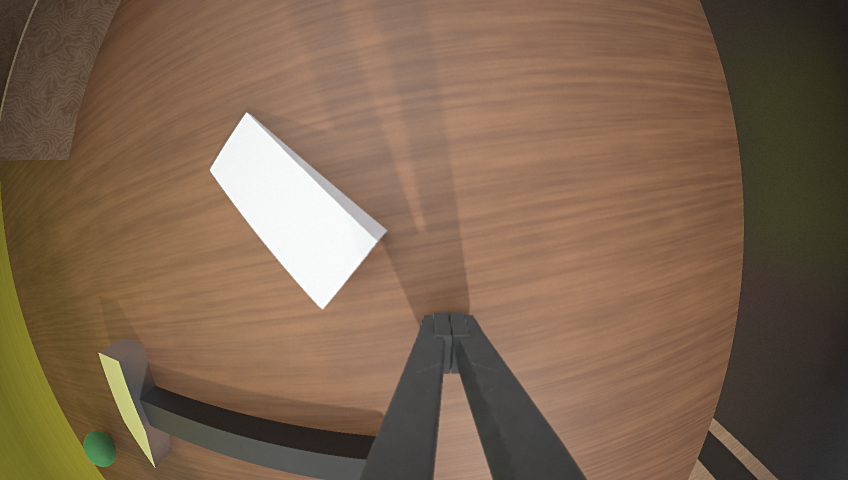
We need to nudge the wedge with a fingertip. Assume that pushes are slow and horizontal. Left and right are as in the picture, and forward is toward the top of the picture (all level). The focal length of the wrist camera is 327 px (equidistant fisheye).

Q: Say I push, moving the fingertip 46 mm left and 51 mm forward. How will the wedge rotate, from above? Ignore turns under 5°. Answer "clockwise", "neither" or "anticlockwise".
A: anticlockwise
